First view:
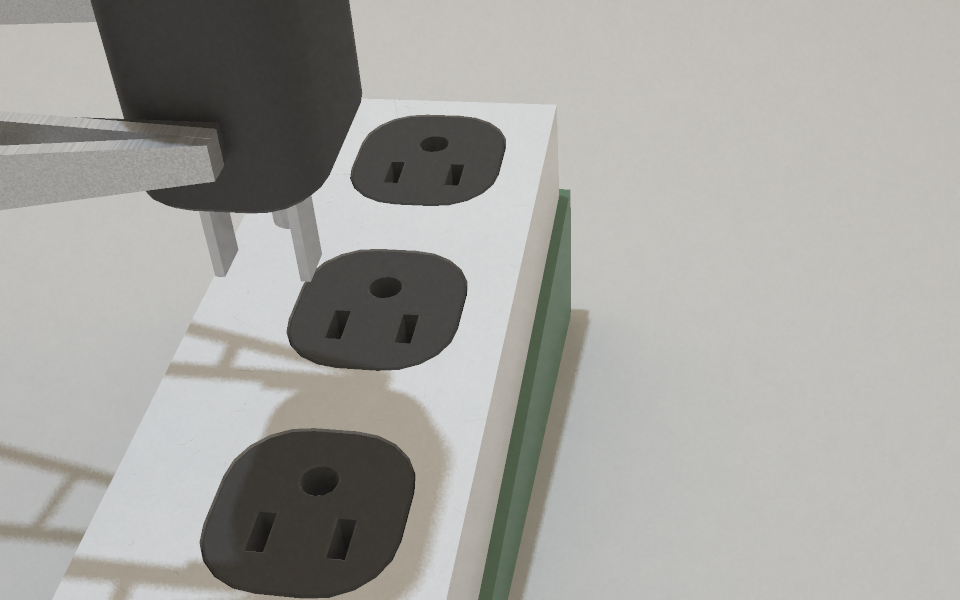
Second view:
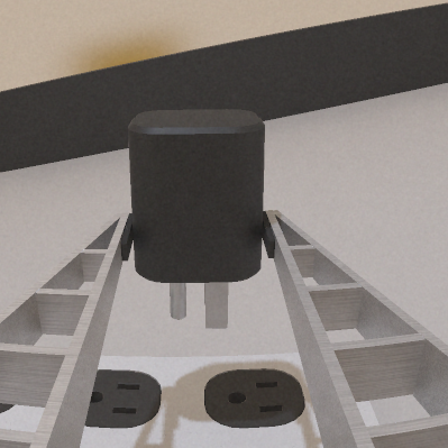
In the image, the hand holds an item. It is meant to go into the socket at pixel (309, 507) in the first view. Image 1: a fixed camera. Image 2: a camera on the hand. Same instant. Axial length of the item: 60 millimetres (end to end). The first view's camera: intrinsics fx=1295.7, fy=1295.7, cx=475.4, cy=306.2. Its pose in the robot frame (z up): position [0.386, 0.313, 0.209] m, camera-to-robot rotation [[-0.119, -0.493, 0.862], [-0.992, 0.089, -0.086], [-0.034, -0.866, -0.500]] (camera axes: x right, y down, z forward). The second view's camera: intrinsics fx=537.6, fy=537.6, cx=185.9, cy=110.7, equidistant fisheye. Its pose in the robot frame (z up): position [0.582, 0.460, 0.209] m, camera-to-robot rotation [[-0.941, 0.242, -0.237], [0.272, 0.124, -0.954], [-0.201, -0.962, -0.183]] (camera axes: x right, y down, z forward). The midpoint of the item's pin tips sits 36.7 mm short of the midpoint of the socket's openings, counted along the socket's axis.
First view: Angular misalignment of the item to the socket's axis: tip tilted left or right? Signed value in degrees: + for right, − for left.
0

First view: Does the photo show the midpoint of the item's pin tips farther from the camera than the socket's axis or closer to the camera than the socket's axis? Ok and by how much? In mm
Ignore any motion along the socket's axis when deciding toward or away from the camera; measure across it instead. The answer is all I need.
farther, 18.5 mm

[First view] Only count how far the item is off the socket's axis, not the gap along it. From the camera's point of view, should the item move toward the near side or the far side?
Toward the near side.

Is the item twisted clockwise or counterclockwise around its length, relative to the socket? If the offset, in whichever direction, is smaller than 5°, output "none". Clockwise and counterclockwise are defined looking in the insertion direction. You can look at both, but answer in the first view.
none
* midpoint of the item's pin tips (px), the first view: [279, 245]
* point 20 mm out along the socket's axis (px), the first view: [289, 416]
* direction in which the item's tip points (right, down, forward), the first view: [0.07, 0.76, 0.65]
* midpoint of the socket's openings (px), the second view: [254, 396]
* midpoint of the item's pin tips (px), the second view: [198, 316]
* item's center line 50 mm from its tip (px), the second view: [196, 155]
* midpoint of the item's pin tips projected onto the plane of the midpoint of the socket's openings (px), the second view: [199, 405]
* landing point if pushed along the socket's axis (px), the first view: [315, 420]
